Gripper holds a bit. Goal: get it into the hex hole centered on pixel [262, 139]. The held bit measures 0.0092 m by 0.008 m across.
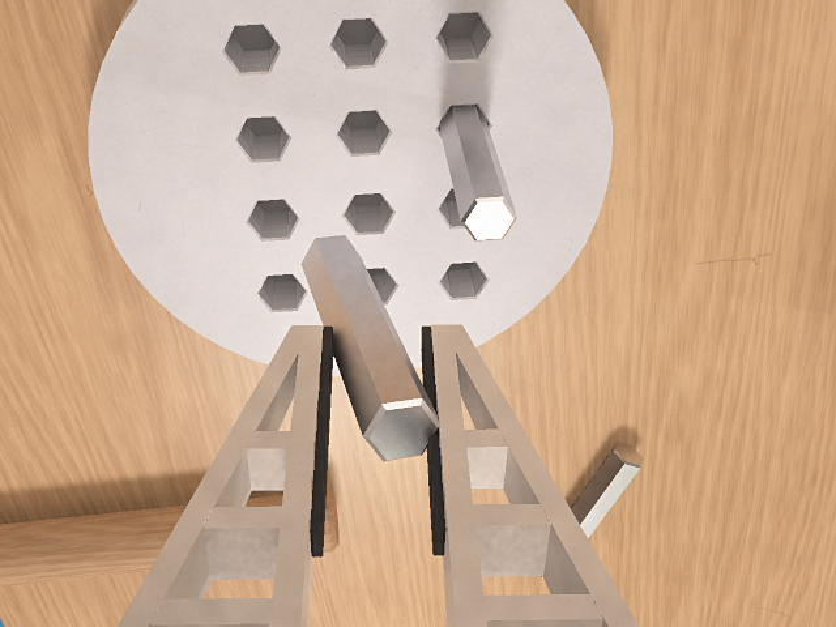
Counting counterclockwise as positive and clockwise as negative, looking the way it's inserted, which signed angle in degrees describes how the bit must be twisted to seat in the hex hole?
3°

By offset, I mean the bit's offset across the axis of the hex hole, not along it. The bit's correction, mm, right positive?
-12 mm

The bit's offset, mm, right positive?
12 mm

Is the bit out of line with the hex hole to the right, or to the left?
right

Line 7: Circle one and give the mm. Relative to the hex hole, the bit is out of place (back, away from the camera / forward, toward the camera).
Forward, toward the camera, 3 mm

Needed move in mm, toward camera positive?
-3 mm

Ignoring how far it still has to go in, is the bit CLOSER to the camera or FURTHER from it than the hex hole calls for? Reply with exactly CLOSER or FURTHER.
CLOSER

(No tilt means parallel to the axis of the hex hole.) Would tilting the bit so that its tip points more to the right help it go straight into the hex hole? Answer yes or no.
yes

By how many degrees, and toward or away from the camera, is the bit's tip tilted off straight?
7 degrees, away from the camera.

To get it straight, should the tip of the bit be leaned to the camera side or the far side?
Lean it 7° to the camera side.

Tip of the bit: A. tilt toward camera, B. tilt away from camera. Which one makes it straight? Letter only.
A
